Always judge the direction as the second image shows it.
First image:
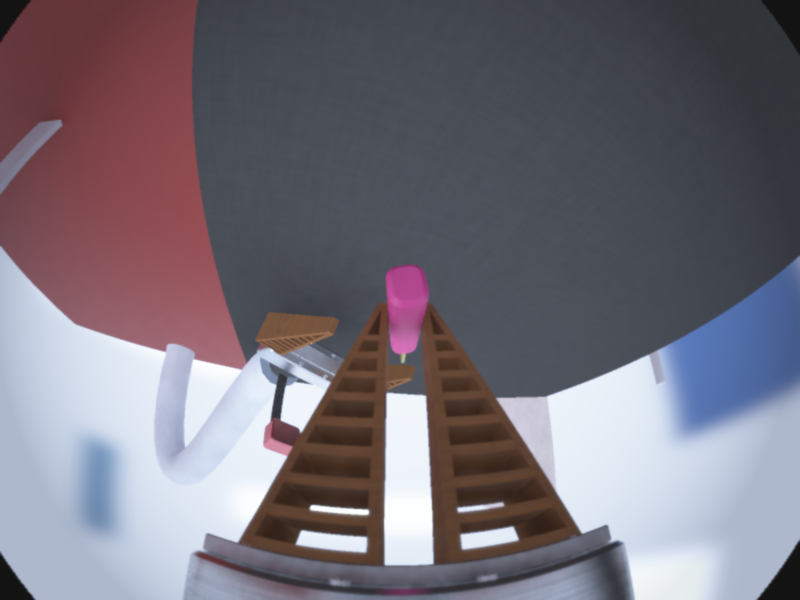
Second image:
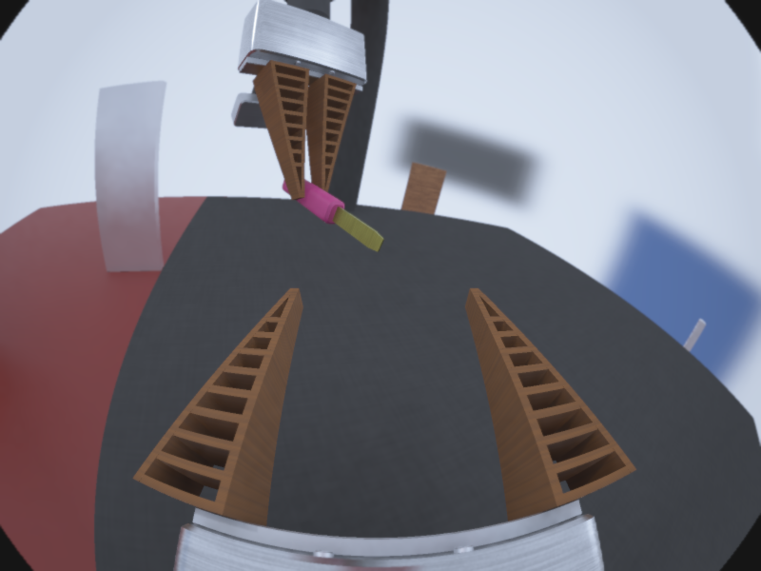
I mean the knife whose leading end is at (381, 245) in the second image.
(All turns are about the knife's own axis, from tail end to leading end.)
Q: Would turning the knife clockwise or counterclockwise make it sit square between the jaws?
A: Counterclockwise
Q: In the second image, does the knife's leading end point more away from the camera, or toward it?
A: Toward
